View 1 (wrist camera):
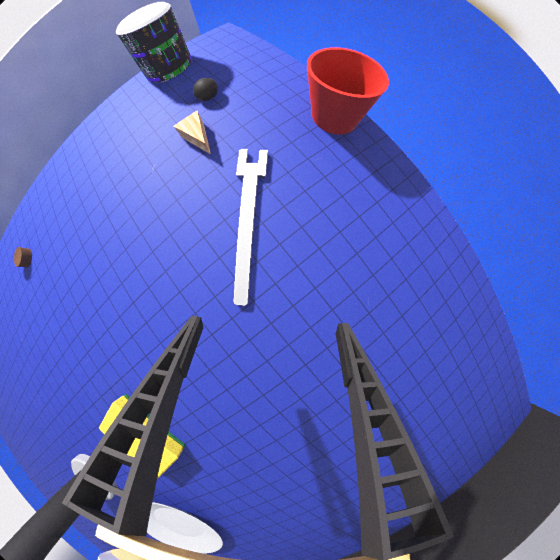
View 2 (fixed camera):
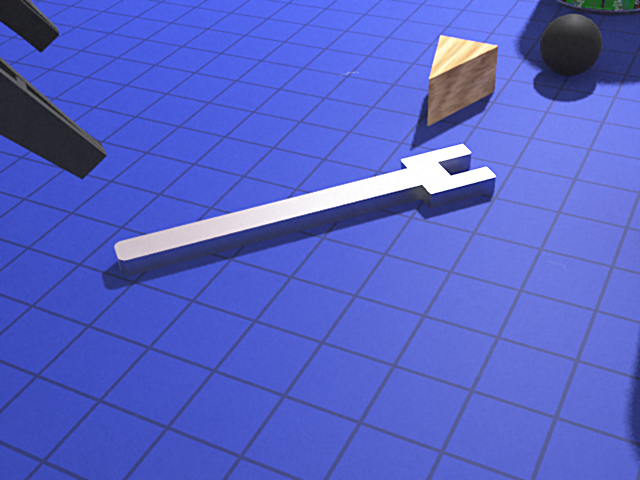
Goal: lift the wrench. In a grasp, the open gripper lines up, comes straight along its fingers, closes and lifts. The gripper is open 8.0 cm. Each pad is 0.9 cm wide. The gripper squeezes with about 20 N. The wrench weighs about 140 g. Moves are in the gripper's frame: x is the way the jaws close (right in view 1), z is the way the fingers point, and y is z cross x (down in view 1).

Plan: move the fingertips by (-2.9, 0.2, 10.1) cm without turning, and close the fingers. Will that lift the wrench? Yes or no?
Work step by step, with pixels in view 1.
Open fingertips: (204, 248) and (288, 250)
Their height above the table: 0.7 cm
Way in: clear.
The fingers overlap it by 0.4 cm from their tips.
Width at the pads: 1.2 cm
Once gripped, the pads press on it head-on.
Weight: about 140 g
Center of mass: (247, 215)
The pads can hold that.
Answer: Yes

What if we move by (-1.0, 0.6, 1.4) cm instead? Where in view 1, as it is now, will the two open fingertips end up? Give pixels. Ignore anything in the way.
(195, 313) and (316, 319)

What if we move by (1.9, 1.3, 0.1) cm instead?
(235, 338) and (361, 341)
